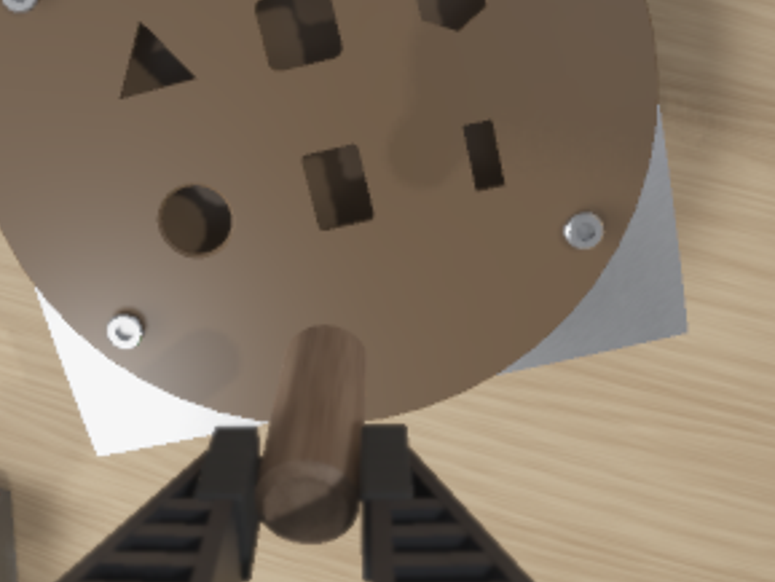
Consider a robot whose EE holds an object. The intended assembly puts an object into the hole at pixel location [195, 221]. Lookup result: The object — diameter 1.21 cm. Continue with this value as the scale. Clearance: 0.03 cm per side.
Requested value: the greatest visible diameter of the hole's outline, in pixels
71 px
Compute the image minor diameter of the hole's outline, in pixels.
68 px
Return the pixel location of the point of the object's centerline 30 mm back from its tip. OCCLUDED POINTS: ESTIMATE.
(309, 481)
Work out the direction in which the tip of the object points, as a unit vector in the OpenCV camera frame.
[0.03, -0.44, 0.90]
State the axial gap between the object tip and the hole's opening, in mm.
36 mm
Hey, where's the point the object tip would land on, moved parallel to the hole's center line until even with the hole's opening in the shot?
(334, 274)
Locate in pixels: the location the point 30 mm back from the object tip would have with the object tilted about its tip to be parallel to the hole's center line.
(317, 464)
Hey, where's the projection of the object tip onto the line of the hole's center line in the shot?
(155, 293)
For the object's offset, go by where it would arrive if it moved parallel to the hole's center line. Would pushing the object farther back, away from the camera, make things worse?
Yes
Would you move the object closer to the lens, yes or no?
Yes
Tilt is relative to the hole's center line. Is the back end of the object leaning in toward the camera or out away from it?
away
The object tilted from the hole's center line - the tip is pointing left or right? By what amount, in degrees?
0 degrees
